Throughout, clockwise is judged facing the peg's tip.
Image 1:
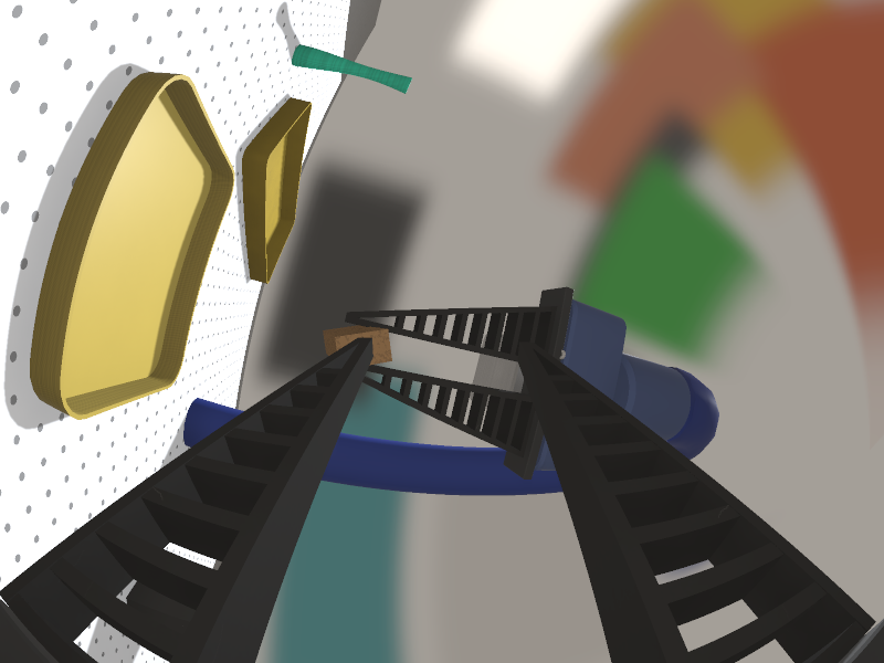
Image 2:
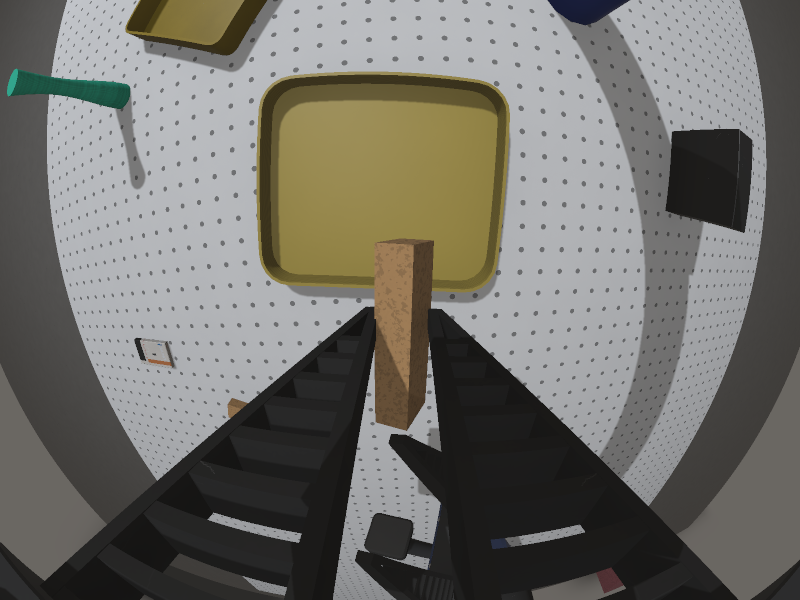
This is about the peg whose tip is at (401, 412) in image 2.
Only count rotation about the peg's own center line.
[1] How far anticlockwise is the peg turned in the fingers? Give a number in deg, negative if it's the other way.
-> 21
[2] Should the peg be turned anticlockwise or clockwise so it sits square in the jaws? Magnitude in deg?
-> Clockwise, 21 degrees
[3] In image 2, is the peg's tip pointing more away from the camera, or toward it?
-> Away
